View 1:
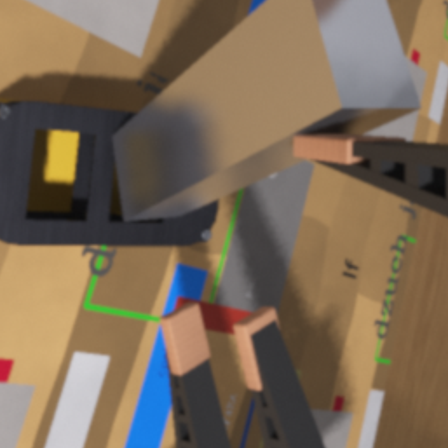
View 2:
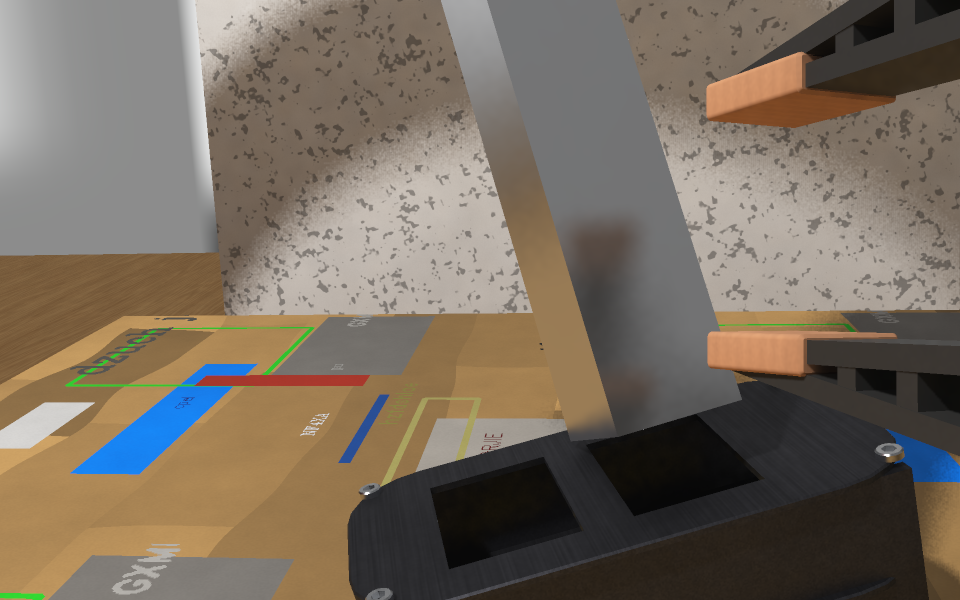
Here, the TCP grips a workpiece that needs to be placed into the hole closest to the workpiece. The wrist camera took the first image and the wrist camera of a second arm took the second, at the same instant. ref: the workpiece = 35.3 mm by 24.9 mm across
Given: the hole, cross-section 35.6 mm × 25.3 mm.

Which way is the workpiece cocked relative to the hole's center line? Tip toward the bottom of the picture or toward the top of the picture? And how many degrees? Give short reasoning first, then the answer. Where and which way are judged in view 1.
Tip at [145, 176]
50 mm back along its center line: [204, 138]
If it were straight, that would be at [206, 193]
The difference has a component of 52.2 px toward the top of the picture
At about 2.96 px/mm, that's 52.2 / 2.96 = 17.6 mm
Its tail end leans asin(17.6 / 50) = 21° that way, so its tip points toward the bottom of the picture
Answer: 21° down

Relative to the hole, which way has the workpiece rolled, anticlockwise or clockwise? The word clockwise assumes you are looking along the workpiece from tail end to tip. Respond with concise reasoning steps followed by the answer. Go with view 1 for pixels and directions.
Across its tip, its midline runs from [139, 135] to [152, 218]
Matched to the hole, that would run from [143, 135] to [147, 218]
So it's rolled about 6° anticlockwise
Answer: Anticlockwise

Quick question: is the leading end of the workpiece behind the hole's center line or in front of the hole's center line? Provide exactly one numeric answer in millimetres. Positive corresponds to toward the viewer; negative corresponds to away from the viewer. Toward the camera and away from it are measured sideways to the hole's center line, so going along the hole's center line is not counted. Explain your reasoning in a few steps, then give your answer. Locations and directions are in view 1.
View 1: tip at [145, 176], hole at [140, 180]
View 2: tip at [650, 422], hole at [668, 460]
Let g be the gap along the axis, d the offset away from view 1's camera, and s the offset downward in view 1
s ≈ -2.4 mm
In view 1 it looks 1.5 mm out along the axis: 0.42 g + 0.91 d + 0.01 s = 1.5
In view 2 it looks 8.0 mm out along the axis: 0.9 g + 0.02 d - 0.43 s = 8.0
Solving: g = 7.8 mm, d = -1.9 mm
Answer: 1.9

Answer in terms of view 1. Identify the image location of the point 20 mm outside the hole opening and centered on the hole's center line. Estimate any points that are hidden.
[160, 186]

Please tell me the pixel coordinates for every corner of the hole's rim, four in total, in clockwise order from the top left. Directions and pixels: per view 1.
[117, 136], [171, 141], [162, 223], [108, 222]

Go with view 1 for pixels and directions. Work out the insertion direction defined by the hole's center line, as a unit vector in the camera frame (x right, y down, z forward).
[-0.43, 0.00, 0.90]

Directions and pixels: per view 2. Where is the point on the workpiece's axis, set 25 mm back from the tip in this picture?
[613, 302]

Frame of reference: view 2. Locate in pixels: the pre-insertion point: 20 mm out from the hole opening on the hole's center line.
[649, 367]

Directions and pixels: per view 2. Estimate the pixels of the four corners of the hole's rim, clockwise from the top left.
[585, 444], [696, 414], [764, 478], [634, 516]

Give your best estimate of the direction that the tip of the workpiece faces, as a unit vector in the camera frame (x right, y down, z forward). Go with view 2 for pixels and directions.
[0.28, 0.95, -0.11]

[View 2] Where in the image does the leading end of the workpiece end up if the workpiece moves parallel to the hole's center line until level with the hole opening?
[657, 457]

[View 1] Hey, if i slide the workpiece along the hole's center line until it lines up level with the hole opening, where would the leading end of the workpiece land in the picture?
[138, 174]

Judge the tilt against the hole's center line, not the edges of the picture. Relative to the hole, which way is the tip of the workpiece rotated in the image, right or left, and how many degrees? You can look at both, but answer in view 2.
Right, 6 degrees

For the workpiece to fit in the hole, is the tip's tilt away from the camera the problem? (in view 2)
No

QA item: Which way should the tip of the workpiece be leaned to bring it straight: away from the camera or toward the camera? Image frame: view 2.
The tip should be leaned 21° away from the camera.
